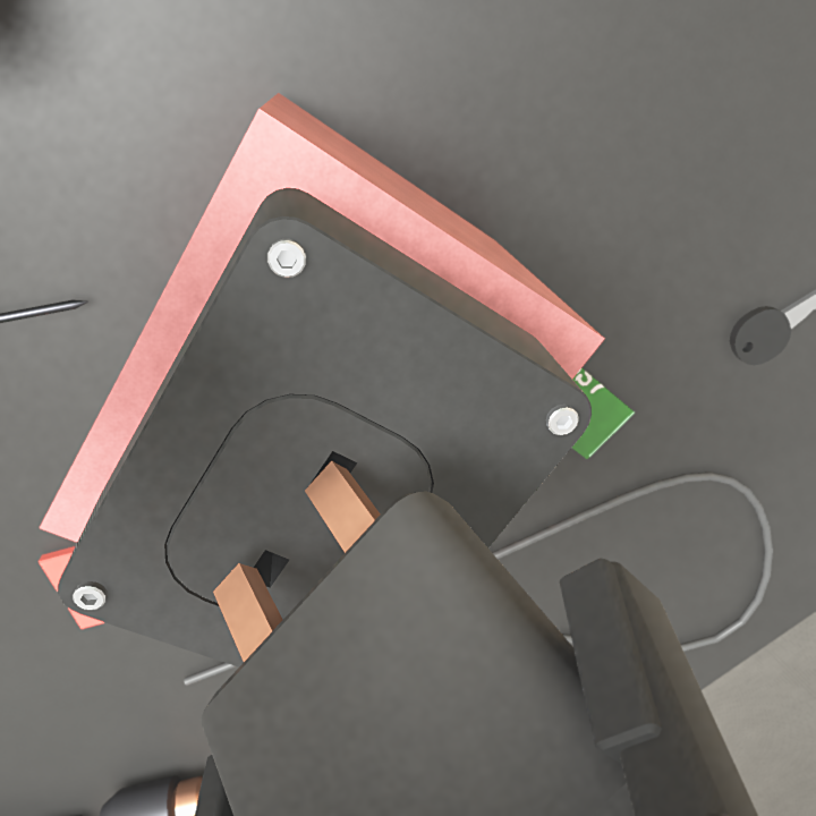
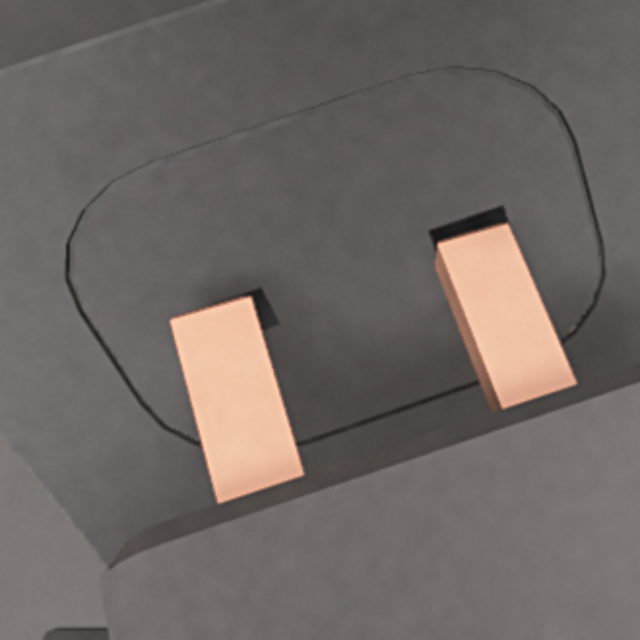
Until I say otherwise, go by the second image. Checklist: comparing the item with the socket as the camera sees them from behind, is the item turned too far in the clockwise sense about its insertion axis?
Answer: Yes
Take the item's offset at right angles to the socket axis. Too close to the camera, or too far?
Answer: Too close.
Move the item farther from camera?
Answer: Yes
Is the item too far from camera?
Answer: No
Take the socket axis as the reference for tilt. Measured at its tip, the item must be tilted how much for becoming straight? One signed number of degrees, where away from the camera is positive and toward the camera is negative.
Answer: +24°
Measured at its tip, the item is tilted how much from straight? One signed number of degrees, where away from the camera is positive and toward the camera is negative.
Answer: -24°
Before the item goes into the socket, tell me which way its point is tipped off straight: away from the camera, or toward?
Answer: Toward
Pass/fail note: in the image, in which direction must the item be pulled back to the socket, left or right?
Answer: Right
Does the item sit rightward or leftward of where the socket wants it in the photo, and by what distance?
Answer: Leftward, 0.7 mm
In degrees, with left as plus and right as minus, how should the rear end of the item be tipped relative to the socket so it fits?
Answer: +8°
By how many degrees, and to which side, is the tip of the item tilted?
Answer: 8° to the left
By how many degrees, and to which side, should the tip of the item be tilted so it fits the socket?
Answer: 8° to the right
